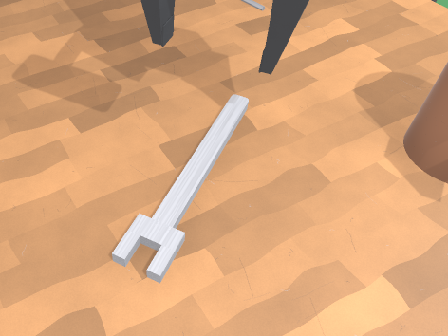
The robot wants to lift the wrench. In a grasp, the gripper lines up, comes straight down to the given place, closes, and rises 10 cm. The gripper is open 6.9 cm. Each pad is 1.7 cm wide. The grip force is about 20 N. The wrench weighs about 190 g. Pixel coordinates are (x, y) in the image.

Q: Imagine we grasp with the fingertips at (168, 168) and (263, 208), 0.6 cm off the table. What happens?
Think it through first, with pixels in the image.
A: Way in: clear.
The fingers overlap it by 0.3 cm from their tips.
Width at the pads: 1.4 cm
Once gripped, the pads press on it head-on.
Weight: about 190 g
Center of mass: (191, 178), 0.1 cm horizontally from the middle of where it's gripped
The pads can hold that.
Answer: It's held firmly, and lifts cleanly.
